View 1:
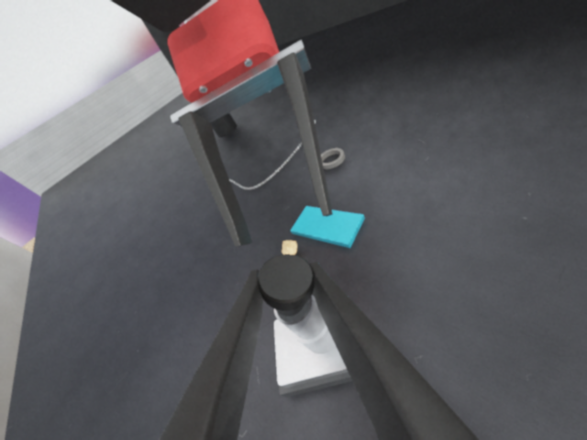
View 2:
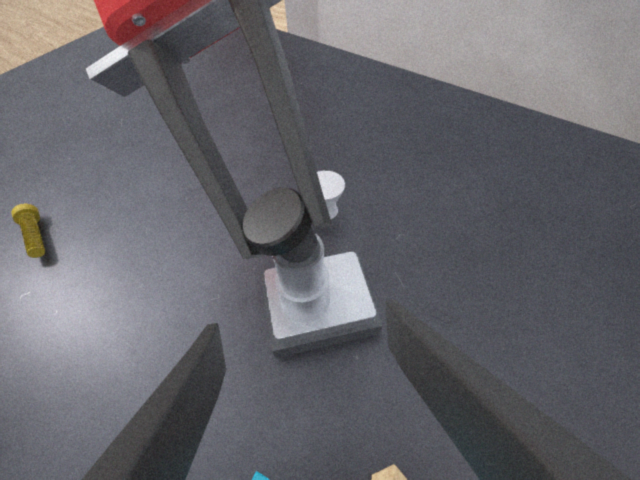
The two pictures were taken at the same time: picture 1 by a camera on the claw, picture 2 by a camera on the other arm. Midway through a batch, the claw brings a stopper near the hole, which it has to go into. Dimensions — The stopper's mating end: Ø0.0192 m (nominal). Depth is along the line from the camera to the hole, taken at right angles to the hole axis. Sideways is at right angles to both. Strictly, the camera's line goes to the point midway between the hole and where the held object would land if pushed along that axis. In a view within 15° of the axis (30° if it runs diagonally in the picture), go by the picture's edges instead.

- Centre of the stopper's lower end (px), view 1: (288, 300)
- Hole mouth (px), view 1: (292, 303)
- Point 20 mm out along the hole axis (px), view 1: (276, 286)
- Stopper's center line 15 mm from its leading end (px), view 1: (287, 286)
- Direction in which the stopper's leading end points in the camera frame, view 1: [0.05, 0.72, 0.69]
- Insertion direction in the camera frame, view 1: [0.40, 0.64, 0.66]
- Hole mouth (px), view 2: (297, 249)
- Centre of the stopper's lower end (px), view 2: (299, 245)
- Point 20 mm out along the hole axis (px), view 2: (293, 220)
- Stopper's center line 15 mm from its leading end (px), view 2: (282, 227)
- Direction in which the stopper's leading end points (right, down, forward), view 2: [0.40, 0.49, 0.78]
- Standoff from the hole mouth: 3.2 mm
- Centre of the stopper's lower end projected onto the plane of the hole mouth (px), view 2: (299, 249)
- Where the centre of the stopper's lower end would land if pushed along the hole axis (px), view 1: (291, 303)
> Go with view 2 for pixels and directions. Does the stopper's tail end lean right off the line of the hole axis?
No
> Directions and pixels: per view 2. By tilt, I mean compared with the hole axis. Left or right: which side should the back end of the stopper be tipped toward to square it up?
Right
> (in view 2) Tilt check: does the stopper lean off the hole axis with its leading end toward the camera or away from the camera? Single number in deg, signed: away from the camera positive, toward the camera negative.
1
